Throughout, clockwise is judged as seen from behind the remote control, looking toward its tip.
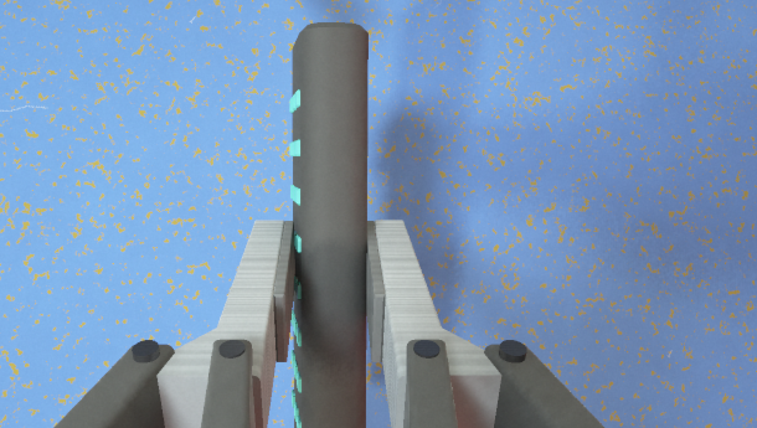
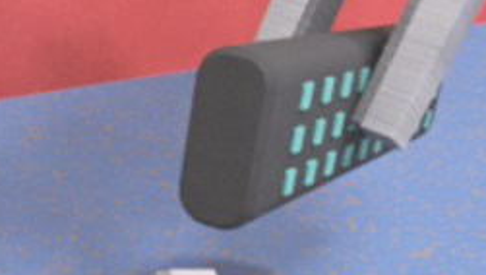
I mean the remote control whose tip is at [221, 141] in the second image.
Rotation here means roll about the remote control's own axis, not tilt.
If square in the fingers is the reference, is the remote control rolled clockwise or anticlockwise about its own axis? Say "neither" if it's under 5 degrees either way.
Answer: Clockwise

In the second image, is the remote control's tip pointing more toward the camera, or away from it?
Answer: Toward
